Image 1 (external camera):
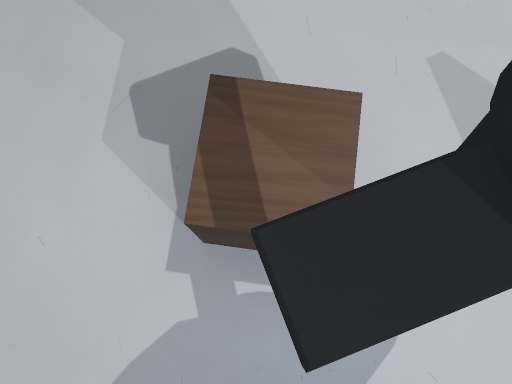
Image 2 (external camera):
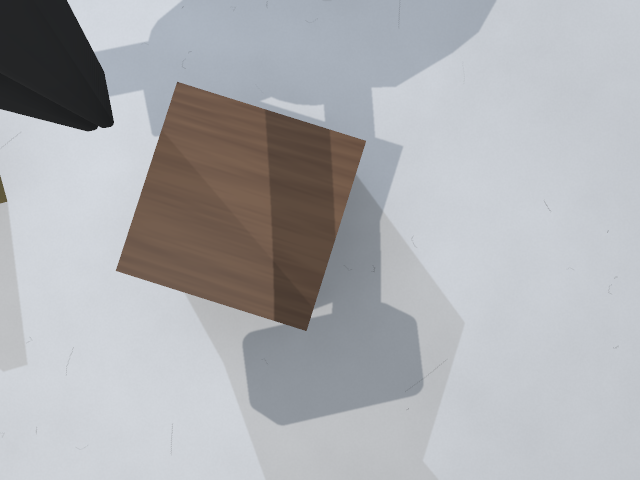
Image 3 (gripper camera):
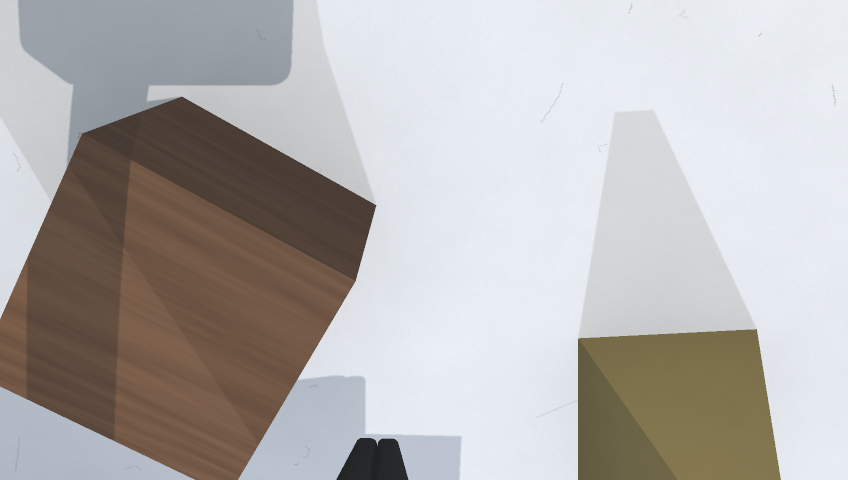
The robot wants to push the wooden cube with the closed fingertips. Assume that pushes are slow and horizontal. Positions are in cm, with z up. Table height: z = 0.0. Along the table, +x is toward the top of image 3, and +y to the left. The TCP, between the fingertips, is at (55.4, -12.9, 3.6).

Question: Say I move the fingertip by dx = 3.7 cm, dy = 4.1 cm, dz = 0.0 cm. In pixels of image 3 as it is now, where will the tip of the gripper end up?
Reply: (186, 321)

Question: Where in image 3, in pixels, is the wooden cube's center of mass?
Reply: (203, 278)

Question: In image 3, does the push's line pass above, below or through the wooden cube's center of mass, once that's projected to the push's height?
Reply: Below it

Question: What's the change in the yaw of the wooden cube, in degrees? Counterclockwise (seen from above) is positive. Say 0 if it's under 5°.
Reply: -15

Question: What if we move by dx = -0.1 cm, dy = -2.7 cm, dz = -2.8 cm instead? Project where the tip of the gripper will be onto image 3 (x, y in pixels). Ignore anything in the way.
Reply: (485, 410)

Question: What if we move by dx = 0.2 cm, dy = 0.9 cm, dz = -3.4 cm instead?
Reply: (352, 390)
